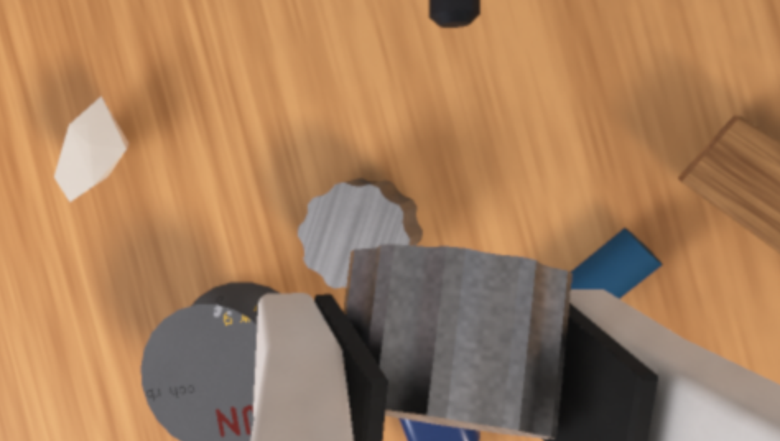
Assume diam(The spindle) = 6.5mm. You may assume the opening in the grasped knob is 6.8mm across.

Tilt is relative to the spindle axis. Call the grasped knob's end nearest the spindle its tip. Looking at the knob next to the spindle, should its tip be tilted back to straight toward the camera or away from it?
Its tip should be tilted back toward the camera.
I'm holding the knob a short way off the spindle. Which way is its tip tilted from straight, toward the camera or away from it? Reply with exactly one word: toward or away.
away
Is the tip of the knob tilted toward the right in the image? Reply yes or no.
yes
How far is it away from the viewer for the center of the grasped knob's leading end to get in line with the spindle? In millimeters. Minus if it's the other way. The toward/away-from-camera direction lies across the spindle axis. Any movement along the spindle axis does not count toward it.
0.0
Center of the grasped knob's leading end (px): (458, 266)
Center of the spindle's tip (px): (454, 25)
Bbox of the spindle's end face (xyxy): [438, 21, 470, 28]
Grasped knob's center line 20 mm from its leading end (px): (440, 419)
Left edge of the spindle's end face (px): (438, 26)
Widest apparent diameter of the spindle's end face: 32 px
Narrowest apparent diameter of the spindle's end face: 6 px
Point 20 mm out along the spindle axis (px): (456, 177)
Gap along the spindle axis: 31.8 mm
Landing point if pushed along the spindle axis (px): (454, 25)
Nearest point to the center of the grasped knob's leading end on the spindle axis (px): (458, 266)
